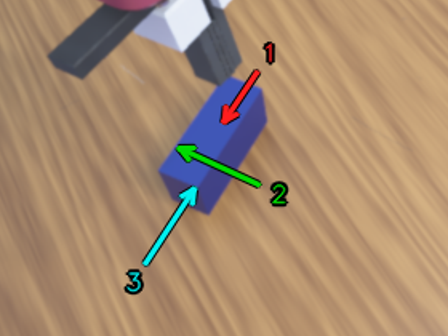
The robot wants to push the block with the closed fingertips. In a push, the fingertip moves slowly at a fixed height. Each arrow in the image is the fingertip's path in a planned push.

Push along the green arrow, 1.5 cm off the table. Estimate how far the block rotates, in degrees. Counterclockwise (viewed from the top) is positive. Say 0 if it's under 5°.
-55
